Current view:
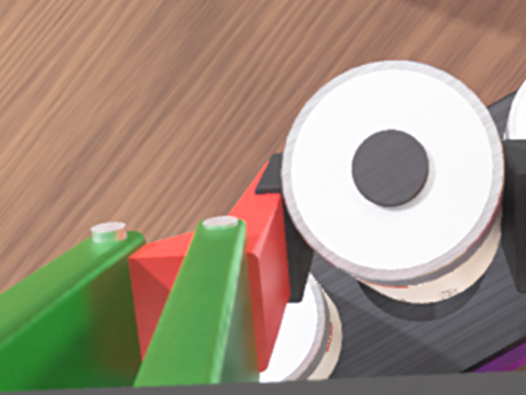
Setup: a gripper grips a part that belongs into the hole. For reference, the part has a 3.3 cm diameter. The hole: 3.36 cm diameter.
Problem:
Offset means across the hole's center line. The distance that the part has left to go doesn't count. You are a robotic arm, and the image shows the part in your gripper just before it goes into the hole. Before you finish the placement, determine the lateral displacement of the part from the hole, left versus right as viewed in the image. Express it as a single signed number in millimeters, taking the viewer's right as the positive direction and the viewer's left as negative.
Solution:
+1 mm
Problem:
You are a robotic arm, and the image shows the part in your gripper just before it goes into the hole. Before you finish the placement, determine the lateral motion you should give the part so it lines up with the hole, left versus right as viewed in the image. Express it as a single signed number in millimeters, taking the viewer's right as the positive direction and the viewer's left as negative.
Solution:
-1 mm
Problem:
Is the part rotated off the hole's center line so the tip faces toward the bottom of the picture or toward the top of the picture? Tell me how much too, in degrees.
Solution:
4° up
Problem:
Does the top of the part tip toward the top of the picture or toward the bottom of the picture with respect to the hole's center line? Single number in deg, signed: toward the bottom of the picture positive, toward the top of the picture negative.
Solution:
4
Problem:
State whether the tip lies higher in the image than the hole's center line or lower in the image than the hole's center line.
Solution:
lower
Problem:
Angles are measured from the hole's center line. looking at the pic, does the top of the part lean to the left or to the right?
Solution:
left
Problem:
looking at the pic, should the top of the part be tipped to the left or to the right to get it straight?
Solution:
right
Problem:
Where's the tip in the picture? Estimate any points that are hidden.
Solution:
(420, 222)
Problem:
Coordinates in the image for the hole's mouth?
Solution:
(419, 254)
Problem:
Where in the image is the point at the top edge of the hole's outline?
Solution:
(418, 188)
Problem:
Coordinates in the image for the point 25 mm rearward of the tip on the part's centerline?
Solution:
(410, 205)
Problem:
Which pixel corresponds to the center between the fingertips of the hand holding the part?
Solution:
(404, 199)
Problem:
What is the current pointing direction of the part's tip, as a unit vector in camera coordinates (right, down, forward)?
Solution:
[0.17, 0.10, 0.98]
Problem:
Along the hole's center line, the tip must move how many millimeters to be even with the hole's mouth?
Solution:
Hard to tell from nearly end-on: roughly 27 to 54 mm. A look from the side would settle it.
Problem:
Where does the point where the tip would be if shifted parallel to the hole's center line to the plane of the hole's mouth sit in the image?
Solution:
(422, 258)
